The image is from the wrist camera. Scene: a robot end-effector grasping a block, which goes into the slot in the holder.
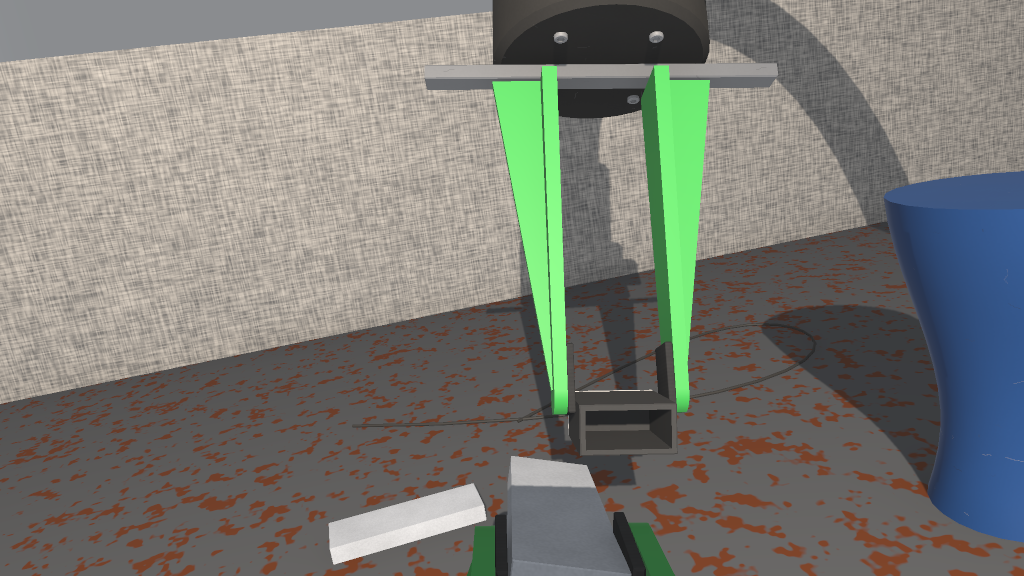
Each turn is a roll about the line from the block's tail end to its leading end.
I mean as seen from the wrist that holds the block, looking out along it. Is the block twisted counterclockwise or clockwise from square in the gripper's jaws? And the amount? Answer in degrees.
clockwise, 8 degrees
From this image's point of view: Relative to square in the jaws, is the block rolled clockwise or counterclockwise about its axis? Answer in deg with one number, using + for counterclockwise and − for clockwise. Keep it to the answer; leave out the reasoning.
-8
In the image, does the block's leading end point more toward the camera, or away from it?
away
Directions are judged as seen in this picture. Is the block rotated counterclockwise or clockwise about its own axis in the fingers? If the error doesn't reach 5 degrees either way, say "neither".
clockwise
